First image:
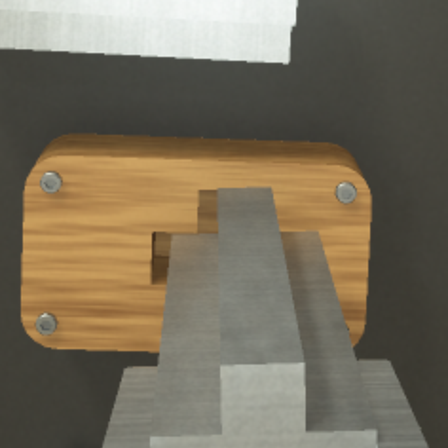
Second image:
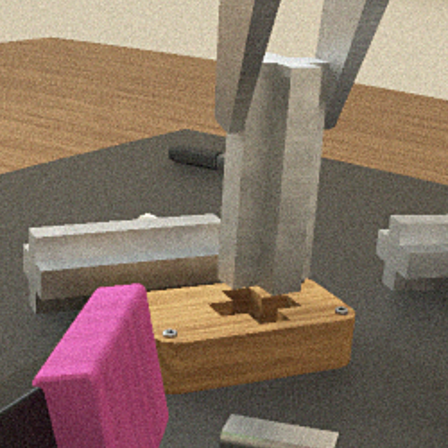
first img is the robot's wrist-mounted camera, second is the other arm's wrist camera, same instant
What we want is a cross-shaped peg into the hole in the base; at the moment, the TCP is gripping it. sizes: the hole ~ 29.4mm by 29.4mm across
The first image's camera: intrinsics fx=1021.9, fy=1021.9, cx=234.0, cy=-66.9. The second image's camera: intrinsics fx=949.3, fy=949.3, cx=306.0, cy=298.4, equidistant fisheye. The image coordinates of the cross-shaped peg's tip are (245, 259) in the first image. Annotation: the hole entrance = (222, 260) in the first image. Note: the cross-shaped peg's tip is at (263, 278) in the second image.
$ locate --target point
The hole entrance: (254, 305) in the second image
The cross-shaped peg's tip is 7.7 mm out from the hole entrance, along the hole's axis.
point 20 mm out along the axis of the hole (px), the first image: (223, 301)
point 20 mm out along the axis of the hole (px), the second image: (259, 247)
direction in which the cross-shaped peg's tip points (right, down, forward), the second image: [-0.09, 0.93, 0.37]
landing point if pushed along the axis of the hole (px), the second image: (261, 299)
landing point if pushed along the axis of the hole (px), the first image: (244, 244)

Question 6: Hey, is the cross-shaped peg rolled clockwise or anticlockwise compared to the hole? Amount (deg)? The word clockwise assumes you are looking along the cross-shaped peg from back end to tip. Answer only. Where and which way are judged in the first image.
anticlockwise, 4 degrees

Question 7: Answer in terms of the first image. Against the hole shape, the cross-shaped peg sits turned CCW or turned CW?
CCW

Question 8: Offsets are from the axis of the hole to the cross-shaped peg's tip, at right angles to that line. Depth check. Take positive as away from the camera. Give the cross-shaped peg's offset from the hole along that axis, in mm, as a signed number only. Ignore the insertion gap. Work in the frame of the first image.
-2.9

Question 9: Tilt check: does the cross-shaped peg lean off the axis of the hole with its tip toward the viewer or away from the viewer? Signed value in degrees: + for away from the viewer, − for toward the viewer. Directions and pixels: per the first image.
0

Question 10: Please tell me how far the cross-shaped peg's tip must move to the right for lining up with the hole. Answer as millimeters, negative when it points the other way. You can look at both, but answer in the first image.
-4.7

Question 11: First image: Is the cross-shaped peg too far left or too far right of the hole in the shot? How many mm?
Right, 4.7 mm
